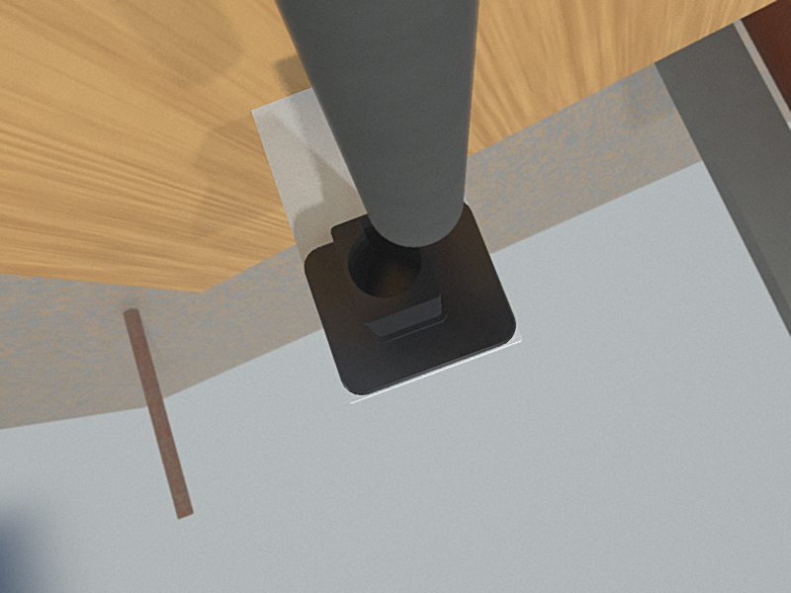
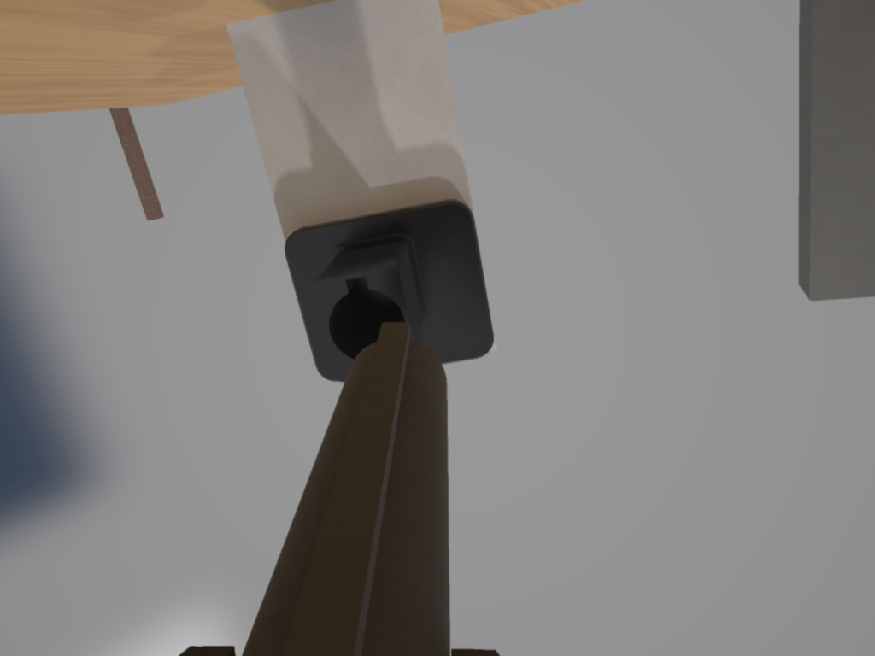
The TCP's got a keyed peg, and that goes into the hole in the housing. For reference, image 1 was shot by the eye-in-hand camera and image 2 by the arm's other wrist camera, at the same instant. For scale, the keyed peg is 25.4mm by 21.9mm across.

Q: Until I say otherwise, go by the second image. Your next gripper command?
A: Twist the keyed peg 11° counterclockwise, as seen from its back end. Shift the keyed peg 11.0 mm left and 4.8 mm to the far side. Then guide it straight in.
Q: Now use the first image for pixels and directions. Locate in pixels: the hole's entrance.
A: (384, 261)
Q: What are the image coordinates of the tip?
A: (414, 201)
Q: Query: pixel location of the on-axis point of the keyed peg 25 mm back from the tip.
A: (407, 155)
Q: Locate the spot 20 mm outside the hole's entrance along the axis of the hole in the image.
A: (376, 243)
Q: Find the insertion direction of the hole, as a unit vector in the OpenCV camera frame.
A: [0.09, 0.17, 0.98]
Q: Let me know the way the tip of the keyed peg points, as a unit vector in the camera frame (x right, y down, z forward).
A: [0.09, 0.17, 0.98]
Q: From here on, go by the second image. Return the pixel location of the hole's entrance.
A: (367, 326)
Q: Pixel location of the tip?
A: (397, 383)
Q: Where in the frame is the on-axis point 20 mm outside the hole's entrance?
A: (357, 351)
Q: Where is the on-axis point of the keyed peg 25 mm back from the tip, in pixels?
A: (387, 439)
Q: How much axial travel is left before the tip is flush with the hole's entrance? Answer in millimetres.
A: 43.1 mm
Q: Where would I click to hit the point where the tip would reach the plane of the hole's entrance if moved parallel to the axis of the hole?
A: (408, 321)
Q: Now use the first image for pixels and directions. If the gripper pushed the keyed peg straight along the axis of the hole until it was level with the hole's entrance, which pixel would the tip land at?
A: (422, 249)
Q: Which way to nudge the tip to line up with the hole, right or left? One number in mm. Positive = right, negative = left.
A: -11.5
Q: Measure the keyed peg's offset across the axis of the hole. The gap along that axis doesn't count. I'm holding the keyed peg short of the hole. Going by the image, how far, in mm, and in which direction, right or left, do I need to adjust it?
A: 11.5 mm, left
